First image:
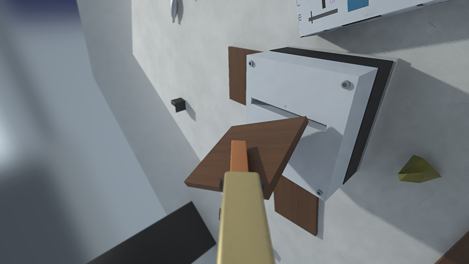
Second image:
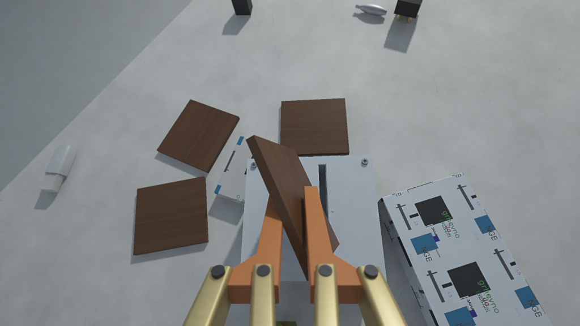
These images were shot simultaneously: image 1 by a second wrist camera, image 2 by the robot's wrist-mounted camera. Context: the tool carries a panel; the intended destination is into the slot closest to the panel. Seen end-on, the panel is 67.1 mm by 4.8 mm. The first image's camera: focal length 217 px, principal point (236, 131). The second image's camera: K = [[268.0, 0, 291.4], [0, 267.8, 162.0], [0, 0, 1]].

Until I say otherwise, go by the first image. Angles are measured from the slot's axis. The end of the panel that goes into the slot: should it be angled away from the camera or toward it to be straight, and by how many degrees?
Toward the camera, 5°
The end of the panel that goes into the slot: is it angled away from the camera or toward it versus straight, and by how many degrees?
Away from the camera, 5°
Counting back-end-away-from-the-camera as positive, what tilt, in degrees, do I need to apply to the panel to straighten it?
5 degrees
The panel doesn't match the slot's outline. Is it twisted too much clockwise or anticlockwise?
anticlockwise
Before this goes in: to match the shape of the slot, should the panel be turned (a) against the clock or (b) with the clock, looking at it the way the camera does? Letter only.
b
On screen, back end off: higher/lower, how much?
Lower, 21°
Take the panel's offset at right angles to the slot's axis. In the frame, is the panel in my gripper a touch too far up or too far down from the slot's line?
down
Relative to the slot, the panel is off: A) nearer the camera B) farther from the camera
B
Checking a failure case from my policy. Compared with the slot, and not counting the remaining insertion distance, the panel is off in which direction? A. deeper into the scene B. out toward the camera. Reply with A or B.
A
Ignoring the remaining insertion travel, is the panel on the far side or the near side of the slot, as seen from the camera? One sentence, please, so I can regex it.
It is on the far side.
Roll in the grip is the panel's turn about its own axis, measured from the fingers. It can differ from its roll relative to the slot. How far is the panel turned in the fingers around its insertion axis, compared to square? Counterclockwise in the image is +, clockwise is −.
26°
